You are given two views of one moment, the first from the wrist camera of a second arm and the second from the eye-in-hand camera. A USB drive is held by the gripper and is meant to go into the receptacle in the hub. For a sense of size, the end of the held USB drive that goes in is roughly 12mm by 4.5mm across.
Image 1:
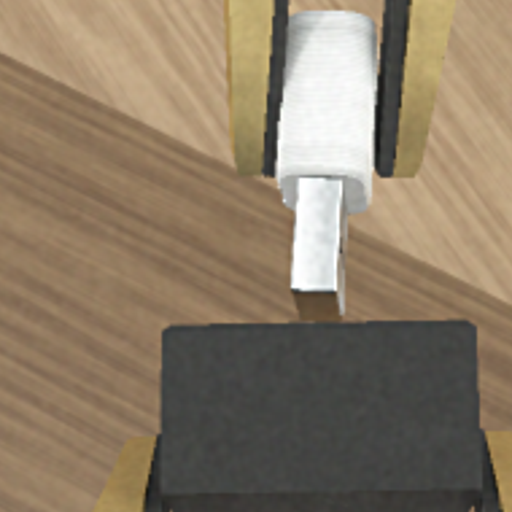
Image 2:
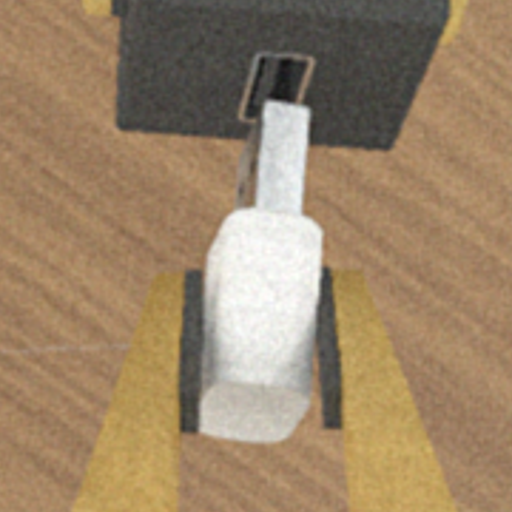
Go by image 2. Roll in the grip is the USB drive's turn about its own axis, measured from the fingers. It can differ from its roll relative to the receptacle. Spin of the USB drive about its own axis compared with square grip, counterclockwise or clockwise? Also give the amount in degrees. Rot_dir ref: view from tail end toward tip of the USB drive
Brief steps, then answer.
Across its tip, its midline runs from (251, 127) to (296, 134)
Square in the fingers, that would run from (250, 129) to (296, 132)
So it's rolled about 13° clockwise
Final answer: clockwise, 13°

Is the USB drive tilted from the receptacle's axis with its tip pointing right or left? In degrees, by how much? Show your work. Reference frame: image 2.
Tip at (273, 131)
20 mm back along its center line: (257, 319)
If it were straight, that would be at (274, 318)
The difference has a component of 16.4 px left
At about 10.77 px/mm, that's 16.4 / 10.77 = 1.5 mm
Its tail end leans asin(1.5 / 20) = 4° that way, so its tip points right
Final answer: right, 4°

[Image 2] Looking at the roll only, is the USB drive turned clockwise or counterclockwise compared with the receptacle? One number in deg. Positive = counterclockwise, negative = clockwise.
-4

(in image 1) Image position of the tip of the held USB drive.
(317, 307)

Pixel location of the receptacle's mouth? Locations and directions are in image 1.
(316, 352)

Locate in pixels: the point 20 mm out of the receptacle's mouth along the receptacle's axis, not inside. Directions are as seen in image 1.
(313, 162)

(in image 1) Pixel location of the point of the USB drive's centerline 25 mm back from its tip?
(330, 76)

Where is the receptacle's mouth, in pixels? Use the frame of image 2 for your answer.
(275, 89)

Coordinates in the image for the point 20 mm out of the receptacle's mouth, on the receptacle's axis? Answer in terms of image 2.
(275, 272)

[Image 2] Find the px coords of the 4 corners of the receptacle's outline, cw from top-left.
(260, 54), (311, 58), (289, 122), (241, 118)

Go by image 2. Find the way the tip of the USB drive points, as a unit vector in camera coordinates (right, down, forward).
[0.07, -0.86, 0.50]

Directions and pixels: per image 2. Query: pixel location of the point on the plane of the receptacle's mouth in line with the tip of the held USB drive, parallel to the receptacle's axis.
(273, 89)

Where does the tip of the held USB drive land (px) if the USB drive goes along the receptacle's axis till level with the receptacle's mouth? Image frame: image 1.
(317, 353)
